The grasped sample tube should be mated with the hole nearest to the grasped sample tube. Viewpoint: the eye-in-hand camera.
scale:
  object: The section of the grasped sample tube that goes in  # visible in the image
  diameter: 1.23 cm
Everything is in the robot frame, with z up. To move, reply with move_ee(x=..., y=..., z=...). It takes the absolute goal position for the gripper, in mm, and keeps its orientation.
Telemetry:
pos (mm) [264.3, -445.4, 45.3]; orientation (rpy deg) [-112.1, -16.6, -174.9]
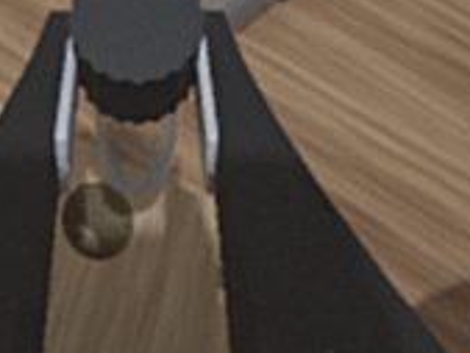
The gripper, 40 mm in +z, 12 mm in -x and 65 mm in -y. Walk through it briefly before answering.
Now at [264.3, -445.4, 45.3]
Move by [-12.0, -65.0, 40.0]
x: 264.3 - 12.0 = 252.3
y: -445.4 - 65.0 = -510.4
z: 45.3 + 40.0 = 85.3
=> move_ee(x=252.3, y=-510.4, z=85.3)
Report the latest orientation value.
[-112.1, -16.6, -174.9]
